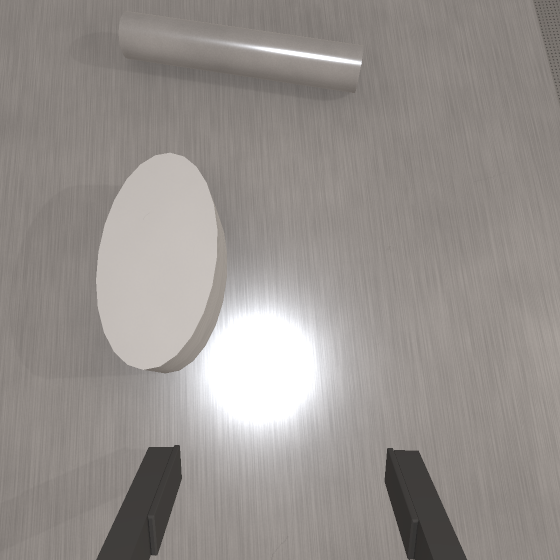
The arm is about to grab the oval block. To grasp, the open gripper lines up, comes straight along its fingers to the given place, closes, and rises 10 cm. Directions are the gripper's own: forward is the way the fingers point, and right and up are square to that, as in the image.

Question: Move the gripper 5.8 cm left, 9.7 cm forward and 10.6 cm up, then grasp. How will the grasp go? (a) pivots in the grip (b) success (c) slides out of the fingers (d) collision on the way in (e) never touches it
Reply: c

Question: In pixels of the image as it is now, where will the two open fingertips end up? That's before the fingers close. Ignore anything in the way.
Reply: (96, 143) and (239, 144)

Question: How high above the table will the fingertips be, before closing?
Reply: 3.7 cm

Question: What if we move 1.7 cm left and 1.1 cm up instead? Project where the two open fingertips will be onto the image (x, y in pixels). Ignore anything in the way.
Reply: (130, 434) and (338, 436)

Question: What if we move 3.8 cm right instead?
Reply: (293, 463) and (498, 465)

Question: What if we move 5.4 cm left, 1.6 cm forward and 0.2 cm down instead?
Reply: (50, 436) and (233, 438)

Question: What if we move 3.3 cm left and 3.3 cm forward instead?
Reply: (120, 408) and (289, 410)
